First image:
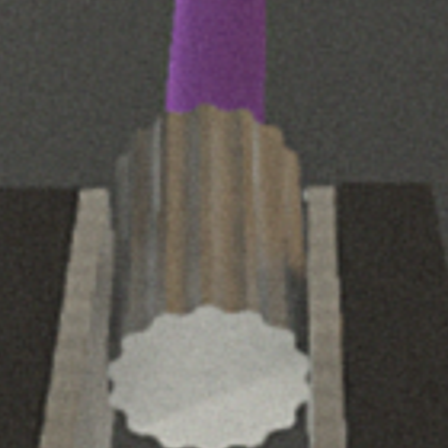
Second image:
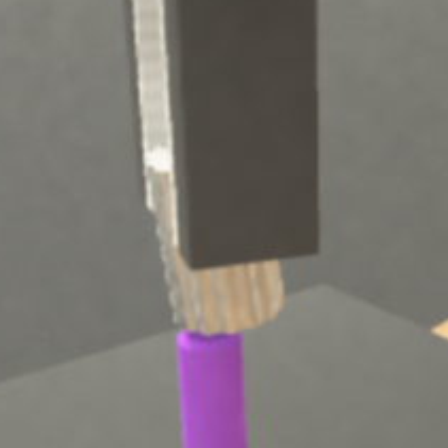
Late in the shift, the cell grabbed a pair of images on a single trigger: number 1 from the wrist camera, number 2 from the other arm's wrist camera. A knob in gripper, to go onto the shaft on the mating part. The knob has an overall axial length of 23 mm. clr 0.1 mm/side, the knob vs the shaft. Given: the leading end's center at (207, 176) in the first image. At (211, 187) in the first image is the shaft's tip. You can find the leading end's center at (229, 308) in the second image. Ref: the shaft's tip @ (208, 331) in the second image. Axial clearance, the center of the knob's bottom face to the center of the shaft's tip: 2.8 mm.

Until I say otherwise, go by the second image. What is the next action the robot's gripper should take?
Tilt the knob's tail end 6.2° right and 3.5° to the far side, pivoting on its leading end. Move the knob 0.30 cm left and 0.08 cm to the near side. Then push it straight on.
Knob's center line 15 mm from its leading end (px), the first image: (209, 306)
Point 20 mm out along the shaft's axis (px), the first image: (202, 339)
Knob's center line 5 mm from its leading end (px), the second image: (223, 275)
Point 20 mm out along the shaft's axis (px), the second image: (200, 189)
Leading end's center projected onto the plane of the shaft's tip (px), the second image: (230, 328)
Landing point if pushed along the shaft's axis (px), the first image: (208, 157)
